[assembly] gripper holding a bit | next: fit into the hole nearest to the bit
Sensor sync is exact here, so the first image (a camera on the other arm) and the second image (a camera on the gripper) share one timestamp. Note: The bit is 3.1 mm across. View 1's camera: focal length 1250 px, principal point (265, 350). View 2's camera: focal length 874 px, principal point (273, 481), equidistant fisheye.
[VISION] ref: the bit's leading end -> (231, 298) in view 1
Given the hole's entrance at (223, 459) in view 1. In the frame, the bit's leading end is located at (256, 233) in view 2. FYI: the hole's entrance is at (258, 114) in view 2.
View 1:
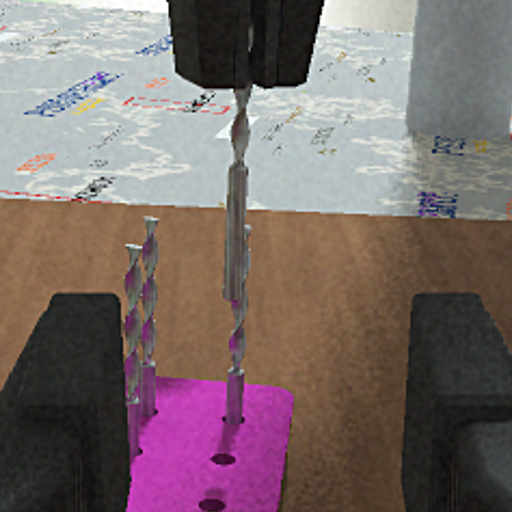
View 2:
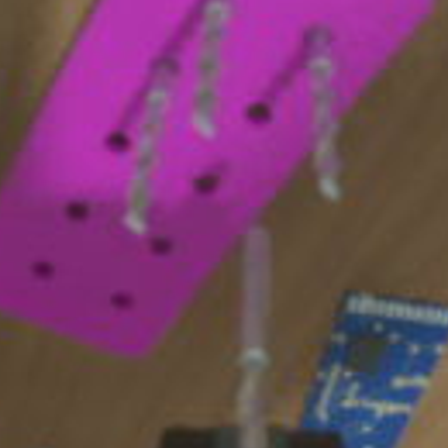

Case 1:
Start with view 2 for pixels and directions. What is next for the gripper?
It's lined up and straight, so slide it straight in.
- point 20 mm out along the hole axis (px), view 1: (228, 350)
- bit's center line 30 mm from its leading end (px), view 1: (241, 113)
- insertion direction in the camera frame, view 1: [-0.06, 0.92, 0.38]
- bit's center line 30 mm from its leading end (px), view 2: (252, 421)
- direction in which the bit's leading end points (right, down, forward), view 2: [0.00, -0.84, 0.55]
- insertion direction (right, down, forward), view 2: [0.00, -0.84, 0.55]
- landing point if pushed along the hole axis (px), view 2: (259, 112)
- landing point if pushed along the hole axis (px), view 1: (224, 458)
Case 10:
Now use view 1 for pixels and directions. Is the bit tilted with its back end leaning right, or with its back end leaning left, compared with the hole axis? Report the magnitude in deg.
0°
